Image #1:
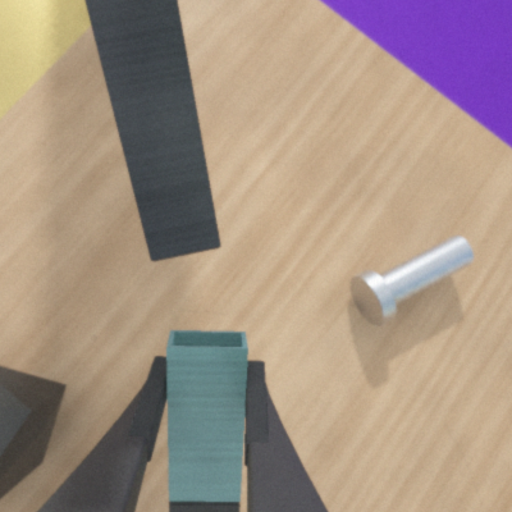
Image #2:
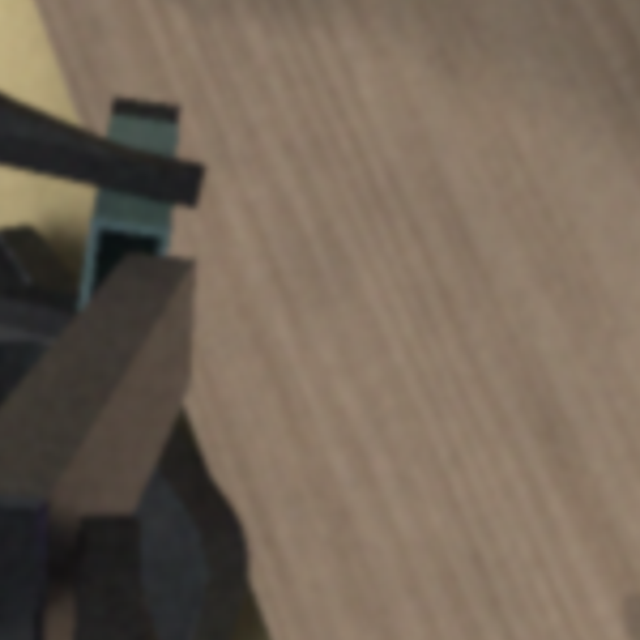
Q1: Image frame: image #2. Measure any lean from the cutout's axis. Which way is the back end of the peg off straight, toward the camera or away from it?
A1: Toward the camera, by 12°.
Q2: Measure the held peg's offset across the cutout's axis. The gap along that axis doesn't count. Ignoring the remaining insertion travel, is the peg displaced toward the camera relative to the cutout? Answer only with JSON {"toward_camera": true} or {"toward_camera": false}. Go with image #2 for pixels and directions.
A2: {"toward_camera": true}
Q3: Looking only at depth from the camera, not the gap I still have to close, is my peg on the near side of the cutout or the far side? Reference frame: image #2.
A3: It's on the near side.
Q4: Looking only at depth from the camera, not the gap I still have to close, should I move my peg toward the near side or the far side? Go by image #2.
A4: Toward the far side.
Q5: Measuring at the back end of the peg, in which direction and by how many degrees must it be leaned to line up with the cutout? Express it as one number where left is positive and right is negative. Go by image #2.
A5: -7°
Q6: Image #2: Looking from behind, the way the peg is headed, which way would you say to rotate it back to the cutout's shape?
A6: Clockwise.
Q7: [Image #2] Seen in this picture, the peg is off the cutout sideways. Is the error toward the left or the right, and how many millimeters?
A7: Toward the right, 6.1 mm
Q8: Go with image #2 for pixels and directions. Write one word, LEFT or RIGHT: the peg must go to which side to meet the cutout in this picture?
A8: LEFT
